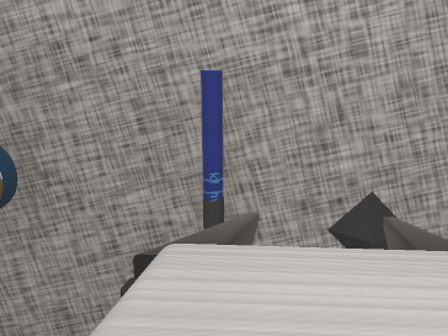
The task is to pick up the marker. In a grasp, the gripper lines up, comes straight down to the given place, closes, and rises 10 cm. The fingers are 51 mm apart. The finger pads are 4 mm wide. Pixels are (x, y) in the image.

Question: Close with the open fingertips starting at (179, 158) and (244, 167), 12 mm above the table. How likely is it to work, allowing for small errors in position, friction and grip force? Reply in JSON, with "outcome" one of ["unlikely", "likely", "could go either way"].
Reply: {"outcome": "could go either way"}
